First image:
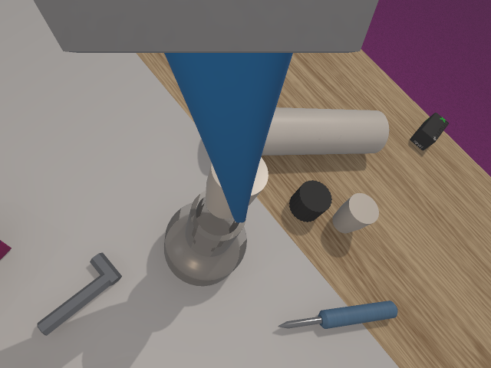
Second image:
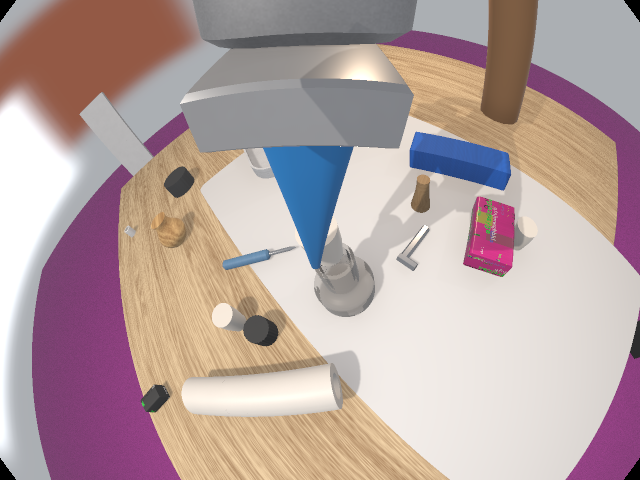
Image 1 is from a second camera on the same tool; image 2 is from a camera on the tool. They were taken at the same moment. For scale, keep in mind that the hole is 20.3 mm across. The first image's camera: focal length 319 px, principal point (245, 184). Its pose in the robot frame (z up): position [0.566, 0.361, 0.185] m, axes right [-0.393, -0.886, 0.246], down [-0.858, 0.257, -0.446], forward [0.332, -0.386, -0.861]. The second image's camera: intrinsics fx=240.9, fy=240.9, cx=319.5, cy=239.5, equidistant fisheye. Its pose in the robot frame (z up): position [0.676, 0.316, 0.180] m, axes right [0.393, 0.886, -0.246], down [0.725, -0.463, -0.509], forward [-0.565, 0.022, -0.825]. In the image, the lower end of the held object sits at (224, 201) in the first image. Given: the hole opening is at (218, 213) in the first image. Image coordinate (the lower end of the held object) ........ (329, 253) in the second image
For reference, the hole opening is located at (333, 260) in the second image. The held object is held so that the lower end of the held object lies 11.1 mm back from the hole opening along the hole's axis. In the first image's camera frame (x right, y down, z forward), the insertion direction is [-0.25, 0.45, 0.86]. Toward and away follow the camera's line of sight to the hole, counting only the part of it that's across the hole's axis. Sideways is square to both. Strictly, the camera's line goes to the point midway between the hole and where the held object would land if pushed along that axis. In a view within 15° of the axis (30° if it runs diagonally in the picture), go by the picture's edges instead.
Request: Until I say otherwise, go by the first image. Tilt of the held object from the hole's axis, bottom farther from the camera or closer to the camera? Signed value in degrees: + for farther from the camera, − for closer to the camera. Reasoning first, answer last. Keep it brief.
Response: Bottom at (224, 201)
10 mm back along its center line: (229, 190)
If it were straight, that would be at (228, 191)
The difference has a component of 1.0 px farther from the camera
At about 2.26 px/mm, that's 1.0 / 2.26 = 0.4 mm
Its upper end leans asin(0.4 / 10) = 2° that way, so its bottom points closer to the camera
Answer: -2

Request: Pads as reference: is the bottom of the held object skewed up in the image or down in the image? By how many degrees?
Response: Hard to tell from this view: probably between 41° up and 10° down. A closer look or another angle would help.
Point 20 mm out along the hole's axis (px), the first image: (227, 195)
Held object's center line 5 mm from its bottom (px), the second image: (326, 249)
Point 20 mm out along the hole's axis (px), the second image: (326, 243)
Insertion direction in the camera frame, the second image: [0.25, 0.51, 0.82]
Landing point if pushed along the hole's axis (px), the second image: (333, 261)
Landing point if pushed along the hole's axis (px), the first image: (219, 211)
